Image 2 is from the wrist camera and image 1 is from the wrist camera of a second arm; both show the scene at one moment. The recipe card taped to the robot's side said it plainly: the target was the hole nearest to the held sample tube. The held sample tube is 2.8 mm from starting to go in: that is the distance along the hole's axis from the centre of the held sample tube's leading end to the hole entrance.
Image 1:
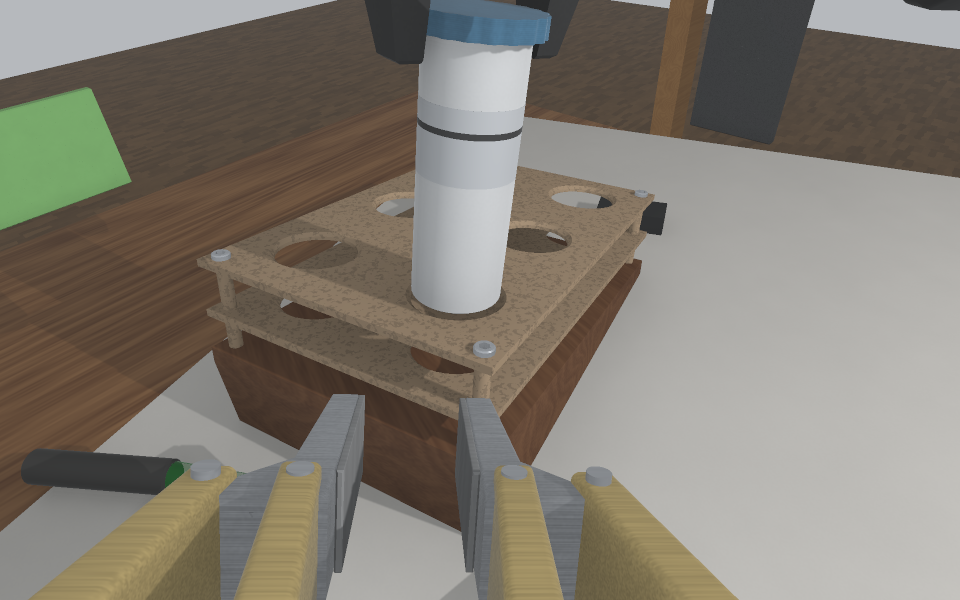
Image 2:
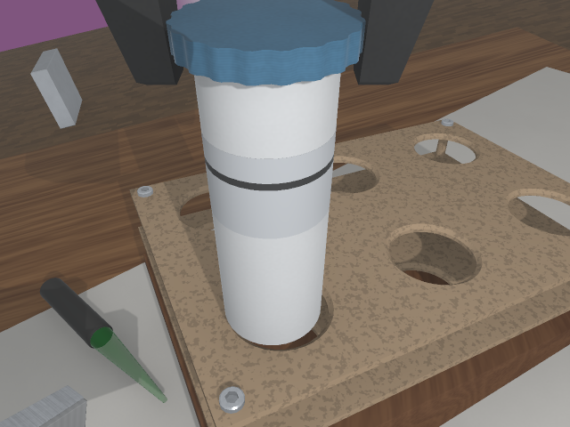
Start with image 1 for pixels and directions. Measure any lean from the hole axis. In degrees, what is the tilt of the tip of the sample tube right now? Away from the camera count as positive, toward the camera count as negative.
+3°
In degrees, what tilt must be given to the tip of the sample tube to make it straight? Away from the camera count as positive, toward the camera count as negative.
-3°
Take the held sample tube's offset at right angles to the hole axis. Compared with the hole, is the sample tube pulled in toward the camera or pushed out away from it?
Pulled in
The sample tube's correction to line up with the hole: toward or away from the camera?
Away
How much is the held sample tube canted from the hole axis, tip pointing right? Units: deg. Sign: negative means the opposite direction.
-2
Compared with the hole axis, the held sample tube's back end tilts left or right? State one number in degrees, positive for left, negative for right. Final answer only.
-2
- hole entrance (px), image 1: (456, 294)
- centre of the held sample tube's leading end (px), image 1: (455, 291)
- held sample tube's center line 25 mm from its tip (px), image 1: (461, 218)
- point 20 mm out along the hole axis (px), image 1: (458, 236)
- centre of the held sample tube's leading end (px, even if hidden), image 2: (272, 306)
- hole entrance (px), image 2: (279, 306)
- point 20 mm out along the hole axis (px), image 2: (279, 255)
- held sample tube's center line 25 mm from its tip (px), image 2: (271, 243)
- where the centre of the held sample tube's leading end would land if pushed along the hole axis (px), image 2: (272, 312)
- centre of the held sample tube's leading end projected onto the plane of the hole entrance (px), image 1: (455, 299)
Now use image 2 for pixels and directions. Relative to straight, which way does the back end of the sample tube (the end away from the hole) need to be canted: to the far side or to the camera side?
Far side
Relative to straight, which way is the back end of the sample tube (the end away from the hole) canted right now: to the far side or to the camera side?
Camera side
